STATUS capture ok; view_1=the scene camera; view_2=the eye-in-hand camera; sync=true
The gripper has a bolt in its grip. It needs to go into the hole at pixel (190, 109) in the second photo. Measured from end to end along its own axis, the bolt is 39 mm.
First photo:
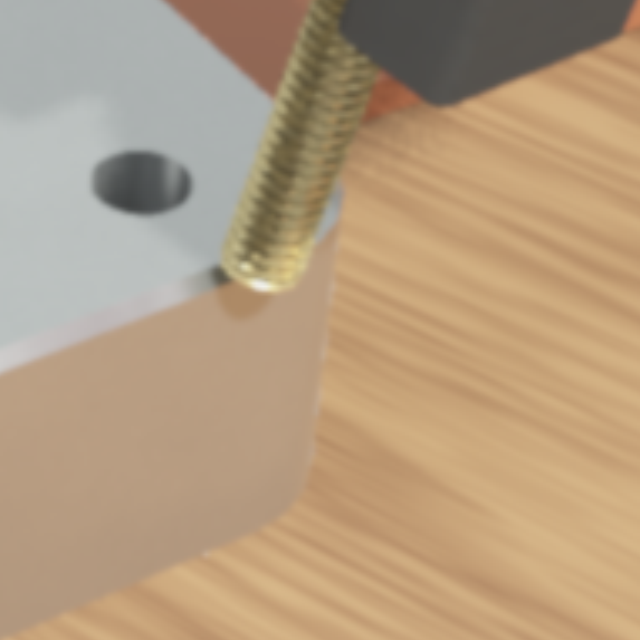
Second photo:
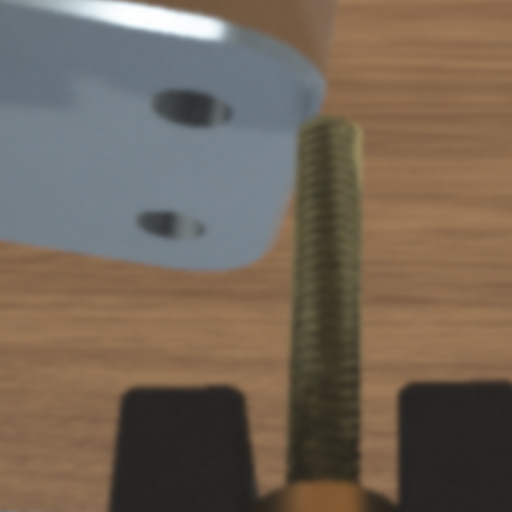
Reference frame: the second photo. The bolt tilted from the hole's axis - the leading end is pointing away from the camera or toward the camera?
away
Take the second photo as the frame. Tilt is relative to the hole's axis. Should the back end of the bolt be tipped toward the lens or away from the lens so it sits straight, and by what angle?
Away from the lens, 11°
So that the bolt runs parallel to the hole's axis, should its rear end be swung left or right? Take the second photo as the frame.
left
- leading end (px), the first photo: [259, 265]
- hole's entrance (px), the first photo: [141, 182]
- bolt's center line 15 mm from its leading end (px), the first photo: [323, 95]
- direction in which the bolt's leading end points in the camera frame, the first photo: [-0.18, 0.78, 0.60]
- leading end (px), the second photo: [329, 132]
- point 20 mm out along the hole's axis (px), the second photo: [148, 327]
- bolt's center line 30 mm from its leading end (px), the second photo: [323, 456]
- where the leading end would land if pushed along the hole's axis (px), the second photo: [330, 125]
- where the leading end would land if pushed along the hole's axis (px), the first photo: [258, 273]
